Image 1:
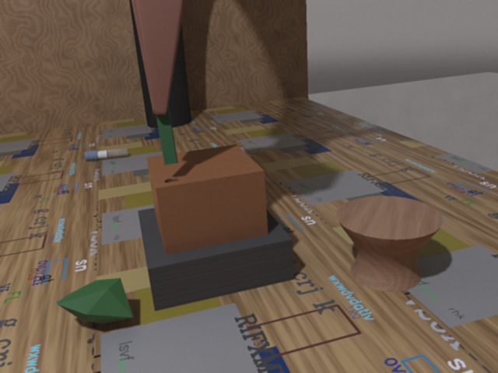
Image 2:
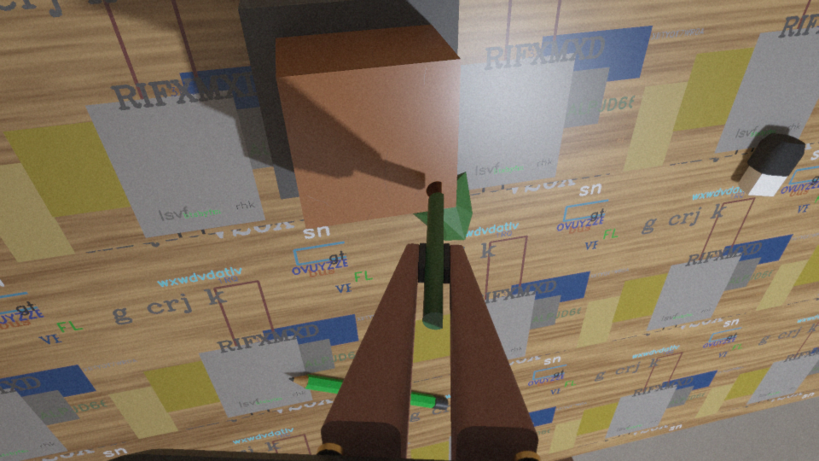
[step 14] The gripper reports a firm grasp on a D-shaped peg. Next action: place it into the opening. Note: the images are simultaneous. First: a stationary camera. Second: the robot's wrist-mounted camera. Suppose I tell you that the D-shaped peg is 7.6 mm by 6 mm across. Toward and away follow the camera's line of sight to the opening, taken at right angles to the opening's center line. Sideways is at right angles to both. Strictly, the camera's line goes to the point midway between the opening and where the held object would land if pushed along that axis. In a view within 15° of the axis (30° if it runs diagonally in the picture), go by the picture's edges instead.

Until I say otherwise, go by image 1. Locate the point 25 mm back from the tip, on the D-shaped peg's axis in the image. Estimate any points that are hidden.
(163, 119)

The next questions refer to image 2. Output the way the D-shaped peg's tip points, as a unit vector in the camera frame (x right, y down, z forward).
[0.04, -0.62, 0.78]

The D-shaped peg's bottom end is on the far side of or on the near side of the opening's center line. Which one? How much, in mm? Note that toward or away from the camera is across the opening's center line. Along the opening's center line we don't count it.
near side, 2 mm

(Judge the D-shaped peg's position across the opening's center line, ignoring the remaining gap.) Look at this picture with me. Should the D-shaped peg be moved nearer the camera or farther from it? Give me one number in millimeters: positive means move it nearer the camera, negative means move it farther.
-2 mm

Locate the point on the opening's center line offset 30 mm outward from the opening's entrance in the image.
(456, 235)

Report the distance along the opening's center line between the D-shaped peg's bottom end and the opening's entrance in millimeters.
9 mm

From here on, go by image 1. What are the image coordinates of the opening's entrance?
(171, 180)

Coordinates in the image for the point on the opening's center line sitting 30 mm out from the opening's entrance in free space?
(164, 128)

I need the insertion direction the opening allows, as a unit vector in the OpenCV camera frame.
[0.07, 0.93, 0.36]

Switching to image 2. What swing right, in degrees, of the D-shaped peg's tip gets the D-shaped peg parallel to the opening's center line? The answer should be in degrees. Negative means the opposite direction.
-15

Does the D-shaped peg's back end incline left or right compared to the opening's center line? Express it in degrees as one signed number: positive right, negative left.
-15

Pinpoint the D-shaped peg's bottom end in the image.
(438, 200)

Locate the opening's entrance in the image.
(435, 190)

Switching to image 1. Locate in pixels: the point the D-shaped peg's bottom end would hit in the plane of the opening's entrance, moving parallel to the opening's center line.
(173, 179)

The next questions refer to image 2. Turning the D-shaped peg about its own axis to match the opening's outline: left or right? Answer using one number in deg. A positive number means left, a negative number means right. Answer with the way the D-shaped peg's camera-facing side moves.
1

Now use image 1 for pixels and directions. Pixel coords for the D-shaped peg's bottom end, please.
(171, 163)

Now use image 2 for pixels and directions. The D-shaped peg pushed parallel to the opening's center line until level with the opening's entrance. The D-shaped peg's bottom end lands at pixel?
(432, 188)
